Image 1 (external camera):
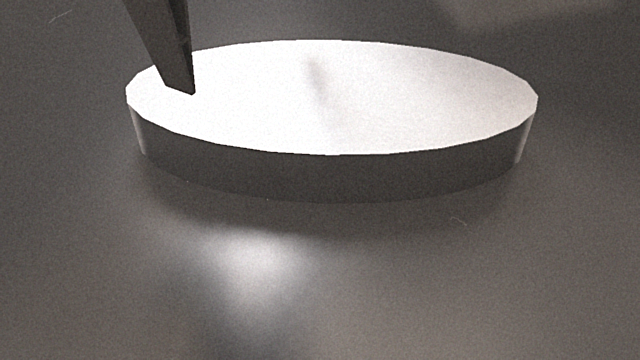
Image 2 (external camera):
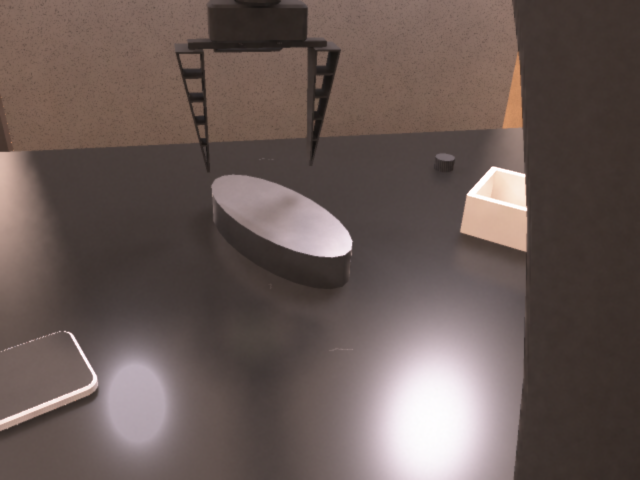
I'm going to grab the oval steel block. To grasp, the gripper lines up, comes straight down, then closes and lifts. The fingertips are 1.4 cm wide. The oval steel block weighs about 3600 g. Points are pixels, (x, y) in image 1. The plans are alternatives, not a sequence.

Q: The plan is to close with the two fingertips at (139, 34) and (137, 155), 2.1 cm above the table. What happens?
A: A finger catches its edge, and pushes it aside.

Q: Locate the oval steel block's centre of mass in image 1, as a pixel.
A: (330, 117)

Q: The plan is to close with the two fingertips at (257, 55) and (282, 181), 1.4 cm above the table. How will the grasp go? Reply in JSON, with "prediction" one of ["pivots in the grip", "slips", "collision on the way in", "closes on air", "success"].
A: {"prediction": "collision on the way in"}
